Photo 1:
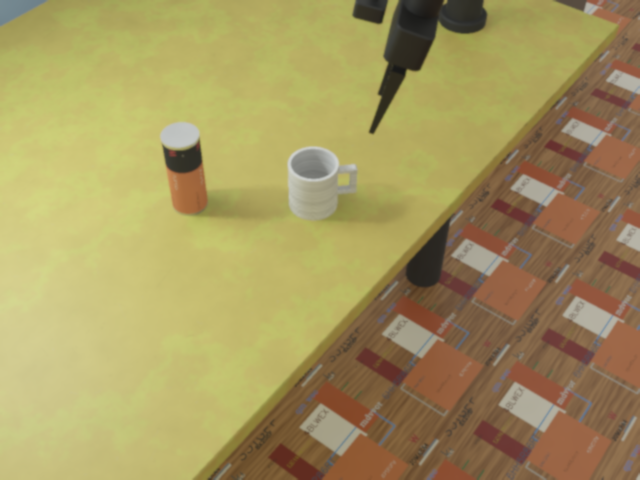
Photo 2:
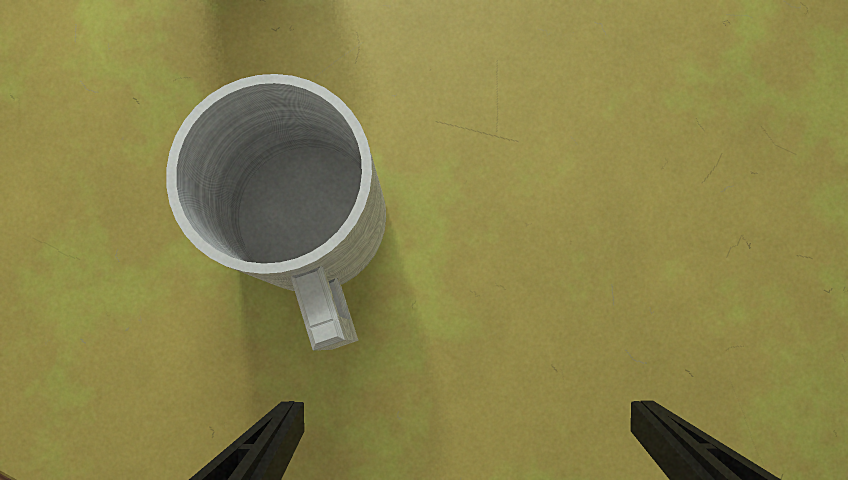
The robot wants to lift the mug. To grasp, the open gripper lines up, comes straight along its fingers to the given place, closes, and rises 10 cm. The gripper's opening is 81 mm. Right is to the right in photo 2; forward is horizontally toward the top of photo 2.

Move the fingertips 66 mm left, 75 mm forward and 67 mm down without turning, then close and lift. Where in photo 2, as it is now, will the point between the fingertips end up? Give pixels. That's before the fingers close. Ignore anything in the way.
(276, 187)

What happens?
It's held firmly, and lifts cleanly.

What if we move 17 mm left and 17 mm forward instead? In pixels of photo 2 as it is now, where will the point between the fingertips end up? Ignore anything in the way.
(400, 345)

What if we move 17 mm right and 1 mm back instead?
(536, 419)
